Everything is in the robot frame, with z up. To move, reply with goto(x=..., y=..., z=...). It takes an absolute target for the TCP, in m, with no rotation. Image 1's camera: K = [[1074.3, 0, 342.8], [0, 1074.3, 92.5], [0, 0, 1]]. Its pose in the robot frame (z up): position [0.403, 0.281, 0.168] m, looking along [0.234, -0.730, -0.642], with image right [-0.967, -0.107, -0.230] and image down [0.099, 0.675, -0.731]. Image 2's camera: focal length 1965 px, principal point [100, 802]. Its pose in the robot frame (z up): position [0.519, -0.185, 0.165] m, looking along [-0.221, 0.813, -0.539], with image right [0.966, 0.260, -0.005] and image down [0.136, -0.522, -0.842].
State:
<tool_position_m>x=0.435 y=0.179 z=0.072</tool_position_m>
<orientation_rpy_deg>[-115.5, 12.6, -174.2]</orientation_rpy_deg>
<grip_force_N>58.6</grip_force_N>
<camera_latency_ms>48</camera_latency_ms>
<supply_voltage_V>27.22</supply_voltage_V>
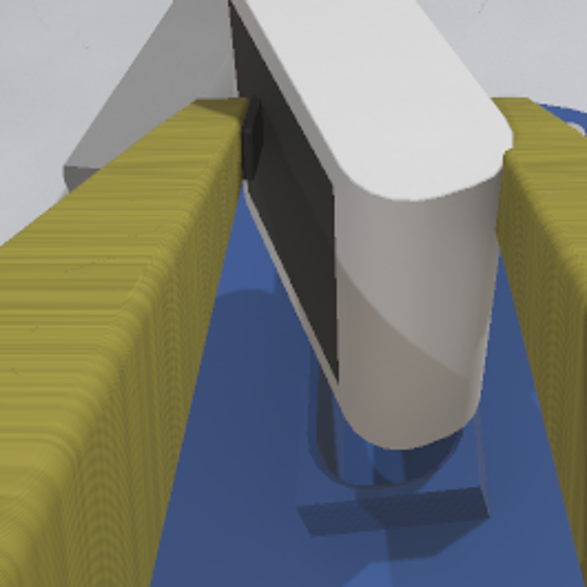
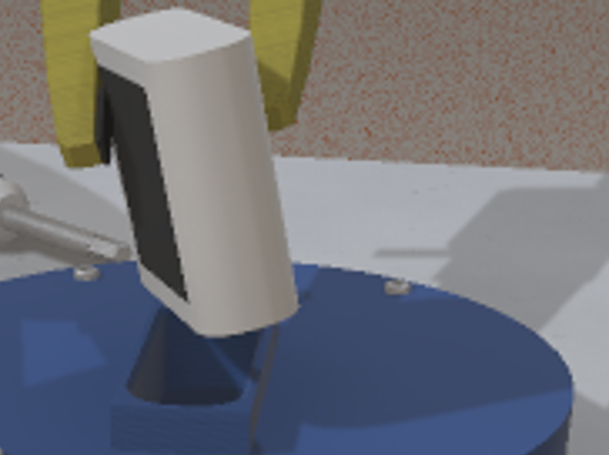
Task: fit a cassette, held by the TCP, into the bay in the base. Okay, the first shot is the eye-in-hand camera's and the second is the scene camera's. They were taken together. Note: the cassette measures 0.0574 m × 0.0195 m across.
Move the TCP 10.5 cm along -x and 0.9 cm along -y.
goto(x=0.330, y=0.170, z=0.072)

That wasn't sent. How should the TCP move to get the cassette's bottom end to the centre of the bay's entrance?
goto(x=0.433, y=0.176, z=0.062)
